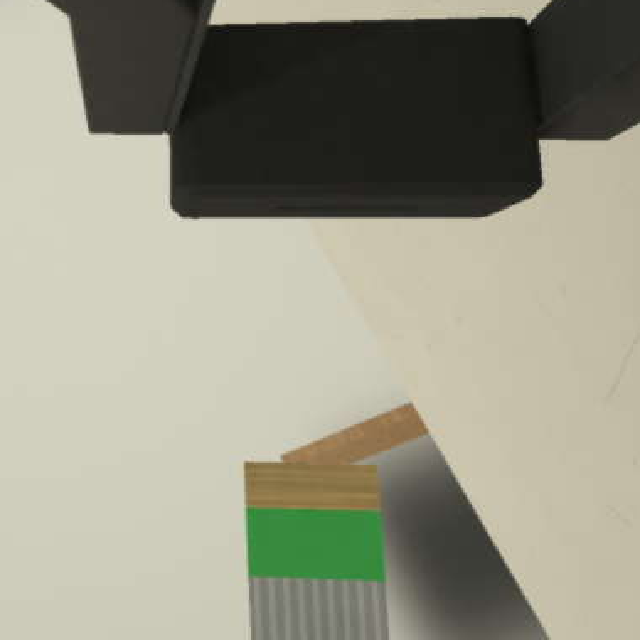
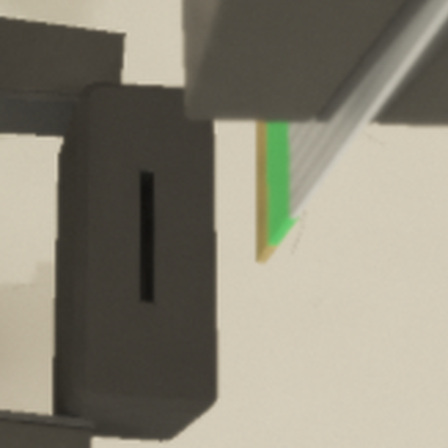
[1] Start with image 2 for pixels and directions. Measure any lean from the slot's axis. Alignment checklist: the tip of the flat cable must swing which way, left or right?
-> left
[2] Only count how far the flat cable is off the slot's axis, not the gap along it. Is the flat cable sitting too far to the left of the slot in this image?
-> No
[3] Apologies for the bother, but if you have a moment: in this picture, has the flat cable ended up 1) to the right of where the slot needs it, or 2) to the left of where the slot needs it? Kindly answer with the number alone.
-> 1
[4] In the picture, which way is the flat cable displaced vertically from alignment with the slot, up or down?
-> Down
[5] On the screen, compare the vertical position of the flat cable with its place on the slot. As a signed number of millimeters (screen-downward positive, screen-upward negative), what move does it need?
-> -3.9 mm
